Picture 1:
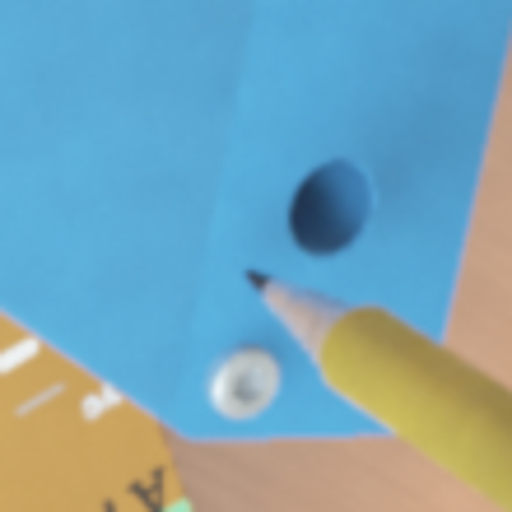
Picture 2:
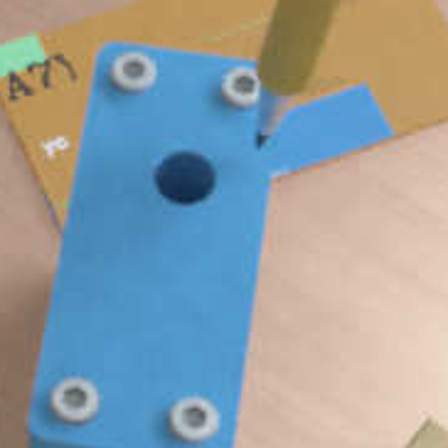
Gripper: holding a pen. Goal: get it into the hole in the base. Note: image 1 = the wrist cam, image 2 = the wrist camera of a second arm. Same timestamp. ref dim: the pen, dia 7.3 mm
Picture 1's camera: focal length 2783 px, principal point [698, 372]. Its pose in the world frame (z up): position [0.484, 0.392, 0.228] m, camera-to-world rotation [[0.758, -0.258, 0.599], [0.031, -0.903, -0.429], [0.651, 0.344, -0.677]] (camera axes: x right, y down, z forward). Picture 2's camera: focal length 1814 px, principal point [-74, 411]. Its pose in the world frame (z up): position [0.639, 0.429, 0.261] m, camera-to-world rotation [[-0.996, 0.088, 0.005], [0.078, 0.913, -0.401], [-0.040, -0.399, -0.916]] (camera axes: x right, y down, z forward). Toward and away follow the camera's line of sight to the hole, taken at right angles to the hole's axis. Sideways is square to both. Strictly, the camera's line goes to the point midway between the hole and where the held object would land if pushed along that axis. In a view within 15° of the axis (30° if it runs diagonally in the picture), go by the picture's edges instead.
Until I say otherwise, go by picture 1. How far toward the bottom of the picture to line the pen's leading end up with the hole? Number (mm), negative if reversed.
-7.9

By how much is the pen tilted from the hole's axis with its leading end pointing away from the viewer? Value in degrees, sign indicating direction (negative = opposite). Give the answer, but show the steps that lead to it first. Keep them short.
Leading end at [247, 273]
30 mm back along its center line: [451, 411]
If it were straight, that would be at [471, 404]
The difference has a component of 13.2 px toward the viewer
At about 10.01 px/mm, that's 13.2 / 10.01 = 1.3 mm
Its rear end leans asin(1.3 / 30) = 2° that way, so its leading end points away from the viewer
=> 2

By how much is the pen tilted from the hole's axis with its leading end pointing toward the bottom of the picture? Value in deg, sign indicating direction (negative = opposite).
-2

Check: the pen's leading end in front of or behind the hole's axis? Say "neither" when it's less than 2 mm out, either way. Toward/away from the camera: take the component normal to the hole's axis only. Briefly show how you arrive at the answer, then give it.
Picture 1: leading end at [247, 273], hole at [332, 209]
Picture 2: leading end at [258, 146], hole at [184, 177]
Let g be the gap along the axis, d the offset away from picture 1's camera, and s the offset downward in picture 1
s ≈ 7.9 mm
In picture 1 it looks -3.5 mm out along the axis: 0.63 g + 0.77 d - 0.02 s = -3.5
In picture 2 it looks 9.0 mm across the axis (right is positive): -0.93 d + 0.37 s = 9.0
Solving: g = 2.7 mm, d = -6.5 mm
=> in front
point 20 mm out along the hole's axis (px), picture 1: [477, 287]
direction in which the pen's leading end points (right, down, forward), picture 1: [-0.61, -0.36, 0.71]
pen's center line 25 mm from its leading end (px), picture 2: [296, 35]
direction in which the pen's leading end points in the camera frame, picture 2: [-0.02, 0.40, 0.91]
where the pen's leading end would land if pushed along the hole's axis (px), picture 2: [256, 157]
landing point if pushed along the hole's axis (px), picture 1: [229, 262]

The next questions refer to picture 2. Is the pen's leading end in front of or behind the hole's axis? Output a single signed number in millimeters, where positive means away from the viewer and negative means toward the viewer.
5.2

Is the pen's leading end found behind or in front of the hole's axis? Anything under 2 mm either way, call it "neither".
behind
